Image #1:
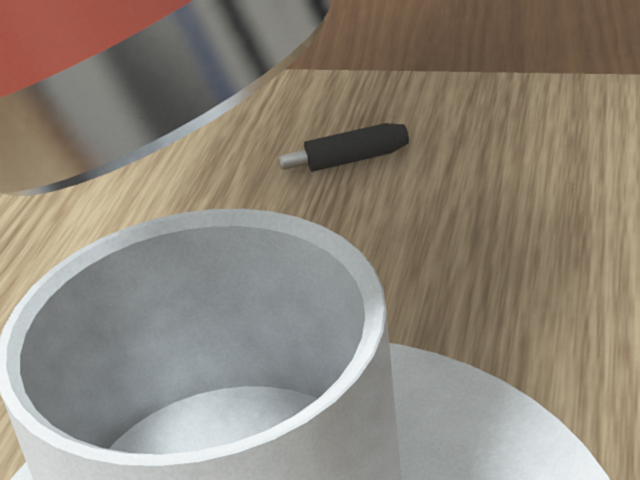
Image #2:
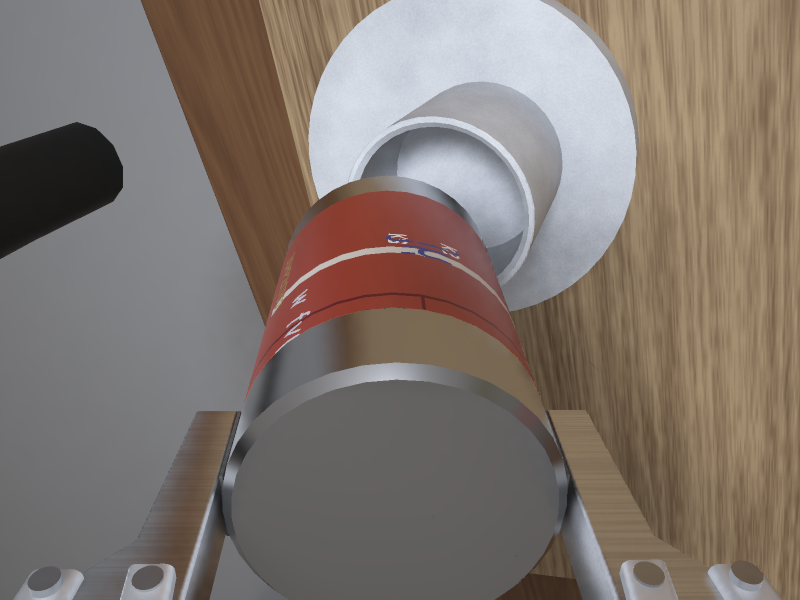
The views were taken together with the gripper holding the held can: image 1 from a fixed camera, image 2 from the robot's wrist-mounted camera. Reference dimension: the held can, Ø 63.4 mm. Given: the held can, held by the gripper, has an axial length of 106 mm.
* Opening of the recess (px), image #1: (190,317)
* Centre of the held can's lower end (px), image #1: (160,93)
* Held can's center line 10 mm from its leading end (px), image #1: (129,39)
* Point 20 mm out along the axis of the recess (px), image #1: (171,230)
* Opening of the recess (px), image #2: (435,216)
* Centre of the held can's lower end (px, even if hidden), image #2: (386,271)
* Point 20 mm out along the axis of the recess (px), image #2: (418,235)
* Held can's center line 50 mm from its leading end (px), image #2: (389,354)
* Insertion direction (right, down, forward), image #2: [0.34, -0.43, 0.83]
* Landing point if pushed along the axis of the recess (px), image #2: (430,221)
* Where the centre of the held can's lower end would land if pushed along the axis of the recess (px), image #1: (206,312)
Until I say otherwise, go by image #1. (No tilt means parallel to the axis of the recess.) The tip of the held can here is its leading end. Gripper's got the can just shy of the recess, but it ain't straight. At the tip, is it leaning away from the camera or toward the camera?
Toward
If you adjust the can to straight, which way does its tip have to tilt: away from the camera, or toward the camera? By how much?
Away from the camera, 13.3 degrees
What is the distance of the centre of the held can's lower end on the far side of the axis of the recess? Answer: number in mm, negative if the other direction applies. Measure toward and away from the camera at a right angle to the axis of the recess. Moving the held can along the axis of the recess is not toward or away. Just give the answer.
1
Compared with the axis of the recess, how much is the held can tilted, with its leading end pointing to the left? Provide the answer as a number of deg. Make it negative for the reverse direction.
-16.9
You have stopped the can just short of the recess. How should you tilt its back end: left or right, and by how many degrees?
Right, 16.9°
